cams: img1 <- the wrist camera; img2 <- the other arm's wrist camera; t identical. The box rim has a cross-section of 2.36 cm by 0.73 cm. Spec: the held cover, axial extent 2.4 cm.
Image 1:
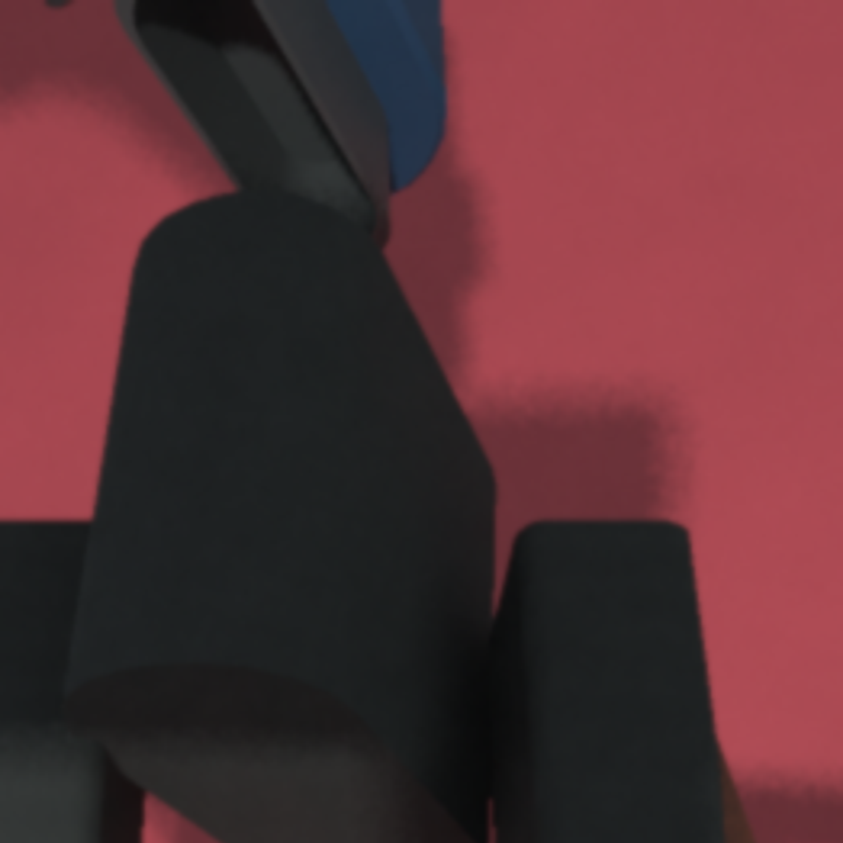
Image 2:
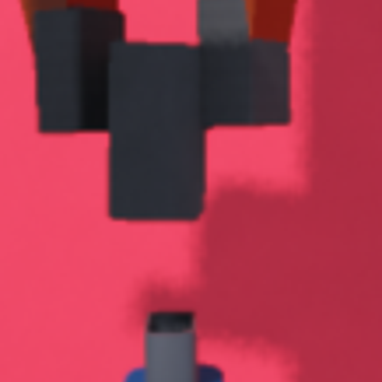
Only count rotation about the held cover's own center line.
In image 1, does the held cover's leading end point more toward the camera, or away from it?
Away
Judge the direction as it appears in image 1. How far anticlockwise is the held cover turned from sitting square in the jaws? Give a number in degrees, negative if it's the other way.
24
